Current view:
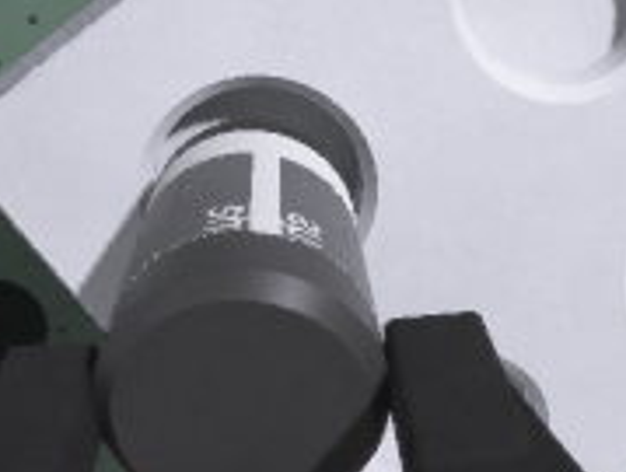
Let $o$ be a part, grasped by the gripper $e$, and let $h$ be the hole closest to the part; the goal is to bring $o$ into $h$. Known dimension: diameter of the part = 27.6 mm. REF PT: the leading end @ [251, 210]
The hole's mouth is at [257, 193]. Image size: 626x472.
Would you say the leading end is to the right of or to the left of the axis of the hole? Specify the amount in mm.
Left, 1 mm

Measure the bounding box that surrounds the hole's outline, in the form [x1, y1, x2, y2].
[151, 89, 364, 290]

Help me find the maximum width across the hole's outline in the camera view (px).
213 px

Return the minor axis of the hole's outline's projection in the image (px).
199 px

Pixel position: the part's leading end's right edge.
[335, 214]

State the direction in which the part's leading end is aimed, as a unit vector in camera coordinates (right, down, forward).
[0.00, -0.37, 0.93]

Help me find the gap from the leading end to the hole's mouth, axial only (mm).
4 mm

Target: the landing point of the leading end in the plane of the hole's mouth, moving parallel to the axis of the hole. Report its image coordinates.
[252, 201]
